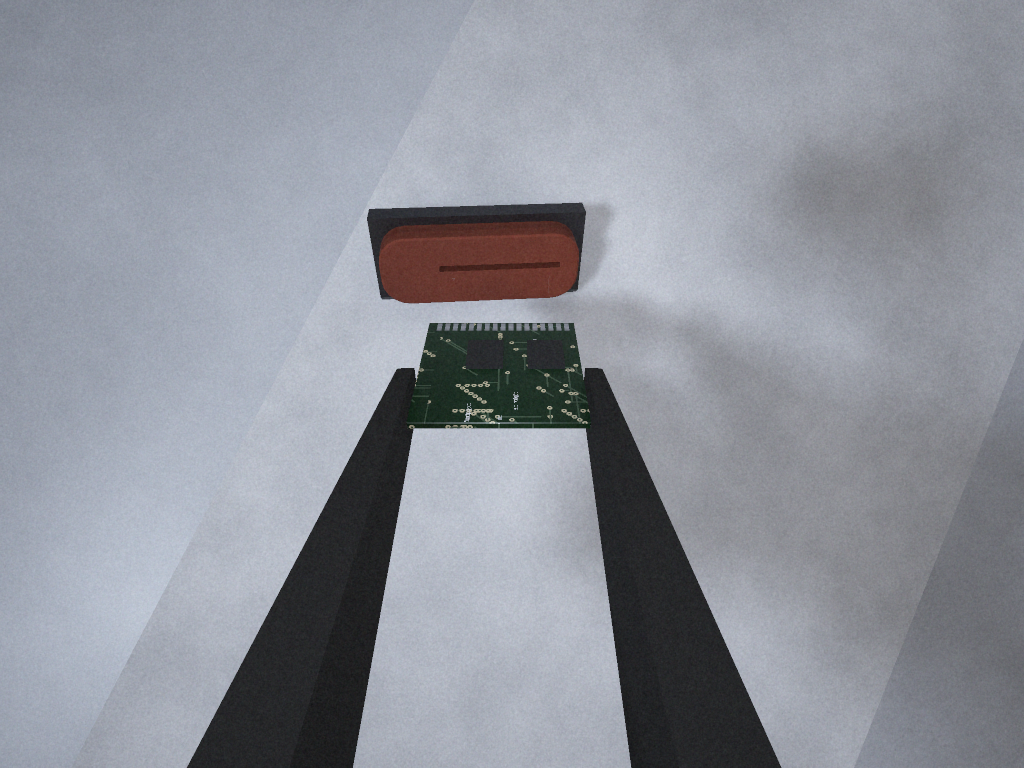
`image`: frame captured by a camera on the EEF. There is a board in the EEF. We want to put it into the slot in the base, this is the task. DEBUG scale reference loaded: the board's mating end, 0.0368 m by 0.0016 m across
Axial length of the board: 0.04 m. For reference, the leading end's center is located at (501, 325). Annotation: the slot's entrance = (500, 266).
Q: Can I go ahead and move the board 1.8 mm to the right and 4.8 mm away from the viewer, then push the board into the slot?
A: Not yet. Swing the board's back end 4° to the right and 7° away from the viewer, pivoting on its leading end. Then make that move, and slide it straight in.
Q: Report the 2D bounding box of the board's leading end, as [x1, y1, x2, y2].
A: [429, 322, 573, 327]
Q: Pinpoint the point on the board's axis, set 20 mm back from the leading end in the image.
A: (500, 369)
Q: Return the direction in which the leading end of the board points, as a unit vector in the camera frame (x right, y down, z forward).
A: [0.00, -0.59, 0.81]
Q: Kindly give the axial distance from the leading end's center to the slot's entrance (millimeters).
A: 35.6
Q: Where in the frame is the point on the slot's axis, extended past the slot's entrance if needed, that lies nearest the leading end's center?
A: (510, 338)
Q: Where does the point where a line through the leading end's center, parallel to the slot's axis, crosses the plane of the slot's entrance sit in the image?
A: (492, 253)
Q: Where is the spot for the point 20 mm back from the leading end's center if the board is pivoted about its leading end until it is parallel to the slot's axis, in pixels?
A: (508, 377)
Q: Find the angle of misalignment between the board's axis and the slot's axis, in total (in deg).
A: 9
